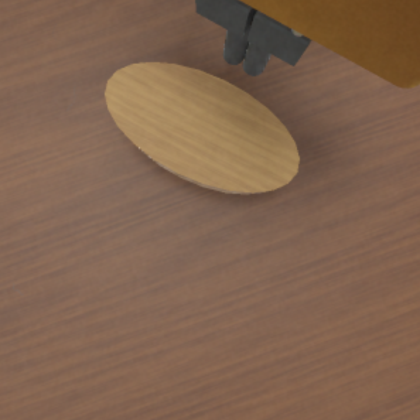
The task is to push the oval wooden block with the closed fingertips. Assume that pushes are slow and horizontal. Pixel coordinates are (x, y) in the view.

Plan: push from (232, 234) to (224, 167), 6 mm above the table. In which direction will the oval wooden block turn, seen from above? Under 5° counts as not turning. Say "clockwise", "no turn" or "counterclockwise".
counterclockwise
